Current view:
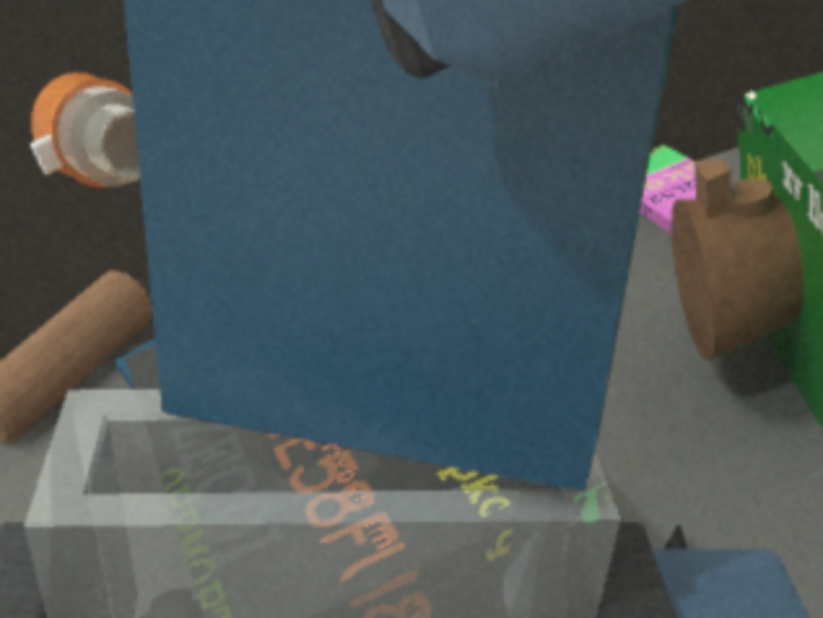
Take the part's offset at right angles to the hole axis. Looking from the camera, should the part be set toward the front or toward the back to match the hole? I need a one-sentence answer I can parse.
It should be set toward the front.
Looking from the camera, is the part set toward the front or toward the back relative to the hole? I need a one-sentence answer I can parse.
It is set toward the back.
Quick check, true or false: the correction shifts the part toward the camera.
True
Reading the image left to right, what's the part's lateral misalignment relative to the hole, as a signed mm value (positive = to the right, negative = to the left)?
+3.3 mm
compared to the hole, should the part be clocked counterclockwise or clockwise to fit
counterclockwise
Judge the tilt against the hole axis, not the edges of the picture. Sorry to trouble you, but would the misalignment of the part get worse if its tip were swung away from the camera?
No
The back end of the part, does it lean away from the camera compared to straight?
Yes
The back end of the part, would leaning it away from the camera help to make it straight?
No
